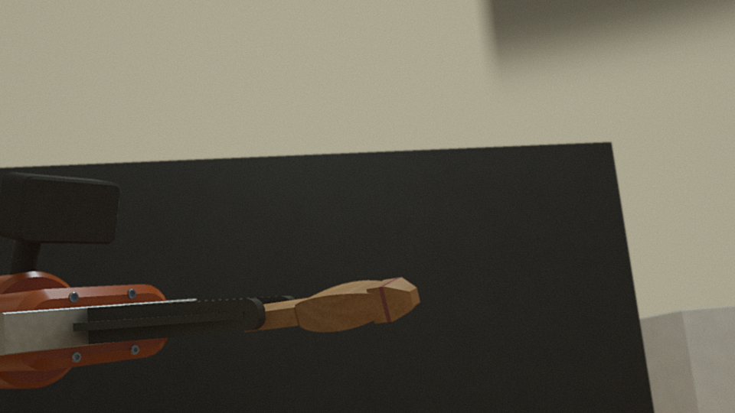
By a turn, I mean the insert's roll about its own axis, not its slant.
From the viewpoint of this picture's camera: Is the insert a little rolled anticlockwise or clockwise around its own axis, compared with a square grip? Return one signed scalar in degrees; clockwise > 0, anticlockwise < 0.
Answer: -13
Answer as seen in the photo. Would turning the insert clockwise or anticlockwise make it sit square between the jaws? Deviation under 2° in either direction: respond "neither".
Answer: clockwise
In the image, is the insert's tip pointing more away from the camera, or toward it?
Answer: toward
